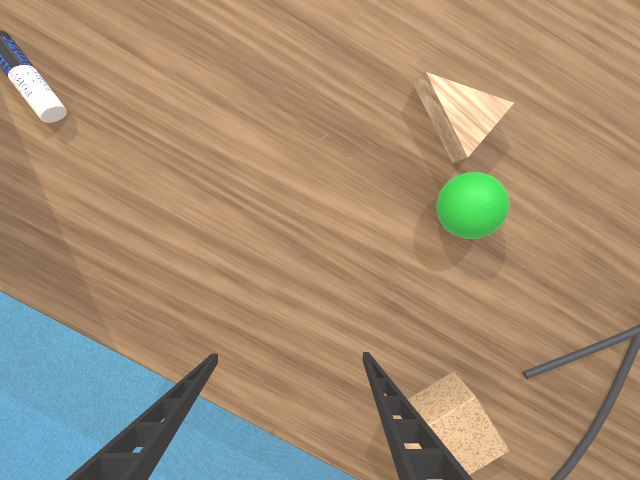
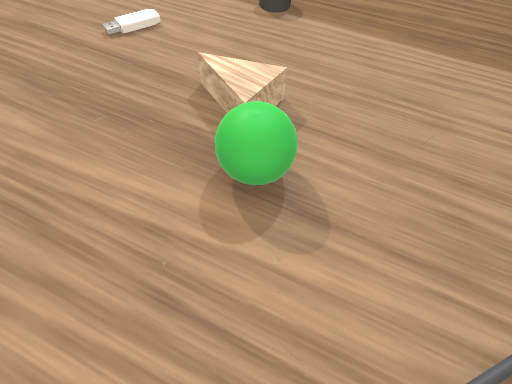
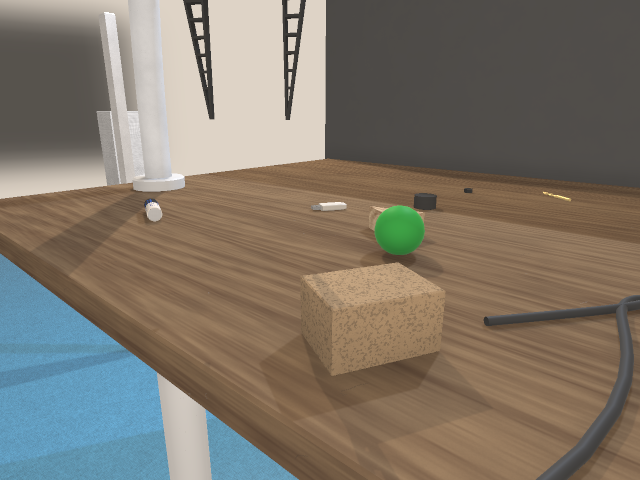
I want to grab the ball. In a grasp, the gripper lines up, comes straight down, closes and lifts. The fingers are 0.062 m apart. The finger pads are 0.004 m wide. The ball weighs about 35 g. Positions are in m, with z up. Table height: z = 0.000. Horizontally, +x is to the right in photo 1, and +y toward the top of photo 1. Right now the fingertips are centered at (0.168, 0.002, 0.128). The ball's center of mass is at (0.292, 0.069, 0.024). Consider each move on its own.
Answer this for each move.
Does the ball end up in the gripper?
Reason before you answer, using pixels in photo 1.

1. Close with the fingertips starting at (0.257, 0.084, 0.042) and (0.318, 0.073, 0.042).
Open fingertips: (431, 183) and (521, 199)
Their height above the table: 0.042 m
Way in: clear.
The fingers overlap it by 0.005 m from their tips.
They meet a corner or a slope.
That's too steep for friction to hold.
Answer: No.

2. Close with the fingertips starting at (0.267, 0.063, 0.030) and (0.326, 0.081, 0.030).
Open fingertips: (439, 213) and (523, 188)
Their height above the table: 0.030 m
Way in: clear.
The fingers overlap it by 0.018 m from their tips.
Width at the pads: 0.046 m
Once gripped, the pads press on it about 10° from head-on.
Weight: about 35 g
Center of mass: (471, 205), 0.003 m horizontally from the middle of where it's gripped
The pads can hold that.
Answer: Yes.
